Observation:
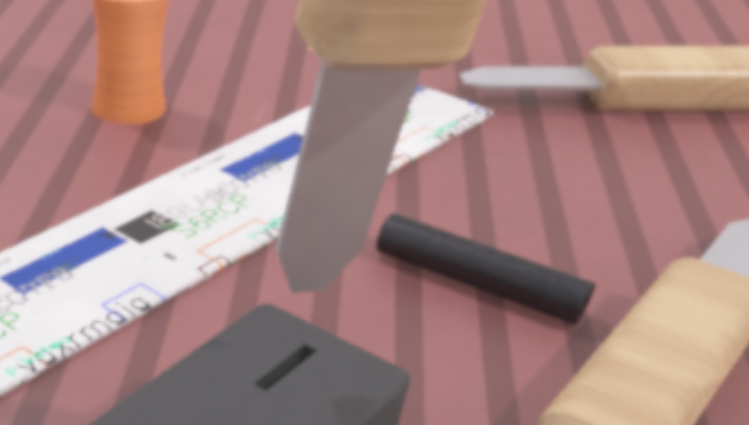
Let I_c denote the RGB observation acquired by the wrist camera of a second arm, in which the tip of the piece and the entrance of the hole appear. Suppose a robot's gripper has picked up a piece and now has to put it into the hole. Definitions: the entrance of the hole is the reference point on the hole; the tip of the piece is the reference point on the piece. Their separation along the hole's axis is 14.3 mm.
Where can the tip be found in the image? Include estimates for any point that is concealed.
x=306, y=290

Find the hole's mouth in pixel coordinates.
x=285, y=366

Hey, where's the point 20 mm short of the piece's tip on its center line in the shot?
x=338, y=179

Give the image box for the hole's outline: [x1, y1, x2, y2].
[252, 343, 317, 391]

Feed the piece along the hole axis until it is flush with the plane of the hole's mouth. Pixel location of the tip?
x=294, y=363

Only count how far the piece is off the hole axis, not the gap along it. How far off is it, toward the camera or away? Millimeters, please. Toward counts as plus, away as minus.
-1 mm

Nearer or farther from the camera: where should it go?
nearer

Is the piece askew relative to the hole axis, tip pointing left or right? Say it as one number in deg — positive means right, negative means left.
-5.3

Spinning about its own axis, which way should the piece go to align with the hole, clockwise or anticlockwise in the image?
It should go anticlockwise.

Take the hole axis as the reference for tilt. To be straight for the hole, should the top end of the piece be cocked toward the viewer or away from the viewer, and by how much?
Away from the viewer, 4.6°

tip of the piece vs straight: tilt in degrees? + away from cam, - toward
+4.6°

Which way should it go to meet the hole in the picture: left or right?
Left

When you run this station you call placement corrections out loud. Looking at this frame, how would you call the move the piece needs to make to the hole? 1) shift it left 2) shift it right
1

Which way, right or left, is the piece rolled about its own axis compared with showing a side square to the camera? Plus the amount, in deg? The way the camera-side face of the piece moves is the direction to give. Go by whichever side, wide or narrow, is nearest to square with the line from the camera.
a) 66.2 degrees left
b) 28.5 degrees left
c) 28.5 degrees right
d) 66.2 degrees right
c
